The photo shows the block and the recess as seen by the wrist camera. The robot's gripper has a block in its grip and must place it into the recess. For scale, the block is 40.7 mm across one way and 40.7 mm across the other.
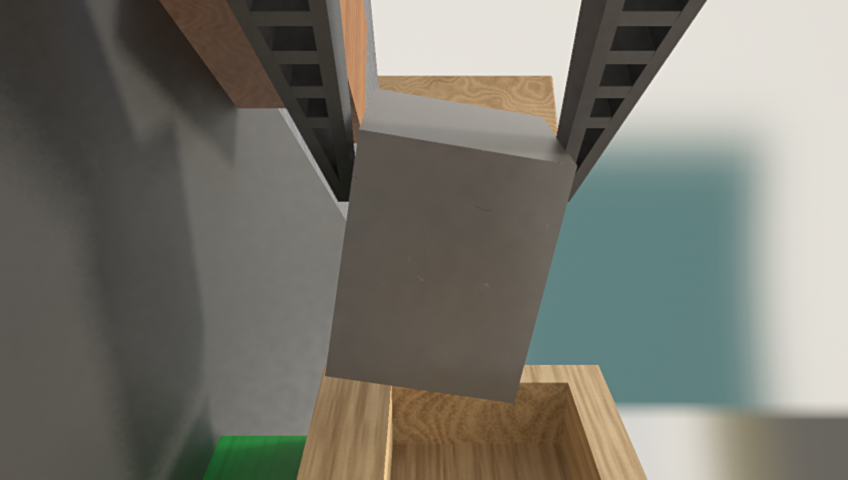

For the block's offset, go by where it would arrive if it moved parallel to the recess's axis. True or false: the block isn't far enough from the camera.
False
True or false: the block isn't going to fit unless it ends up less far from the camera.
True
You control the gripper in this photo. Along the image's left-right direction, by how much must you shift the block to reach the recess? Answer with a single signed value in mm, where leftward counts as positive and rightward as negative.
-15.8 mm
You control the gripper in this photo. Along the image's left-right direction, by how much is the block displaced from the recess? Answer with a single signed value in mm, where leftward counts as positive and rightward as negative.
+15.8 mm
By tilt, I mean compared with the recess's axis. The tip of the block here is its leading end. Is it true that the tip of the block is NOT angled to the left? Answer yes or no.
no
